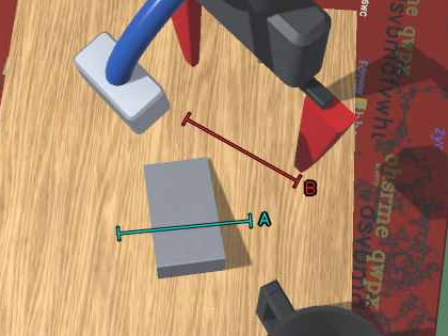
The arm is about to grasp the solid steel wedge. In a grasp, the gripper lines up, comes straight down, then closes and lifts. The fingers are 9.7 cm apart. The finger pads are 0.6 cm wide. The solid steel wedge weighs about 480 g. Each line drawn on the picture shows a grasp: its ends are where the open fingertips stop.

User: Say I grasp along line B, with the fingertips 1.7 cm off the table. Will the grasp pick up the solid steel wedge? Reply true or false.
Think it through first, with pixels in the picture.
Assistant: Open fingertips: [186, 118] and [297, 181]
Way in: clear.
Between the pads: nothing. They close 5.4 cm to the side of it.
Answer: false
